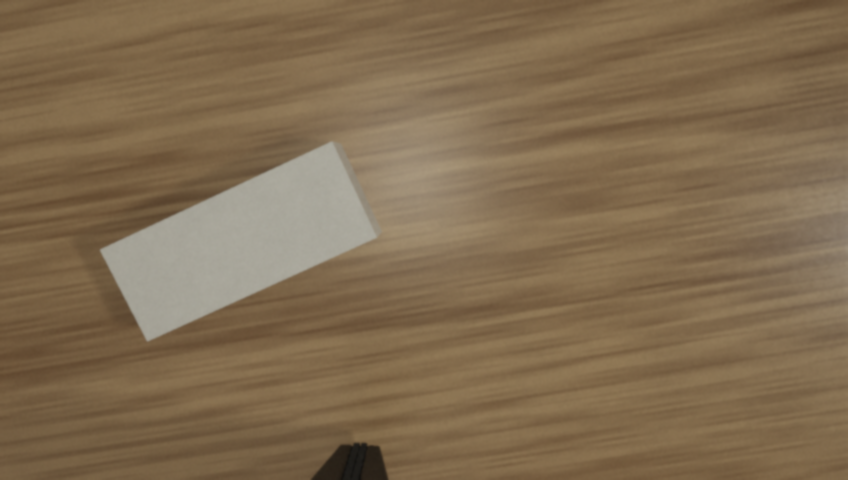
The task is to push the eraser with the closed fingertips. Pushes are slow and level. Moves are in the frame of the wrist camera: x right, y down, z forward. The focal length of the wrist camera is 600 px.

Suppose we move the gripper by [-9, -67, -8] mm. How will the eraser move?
It slides, and turns counterclockwise by about 40° (seen from above).
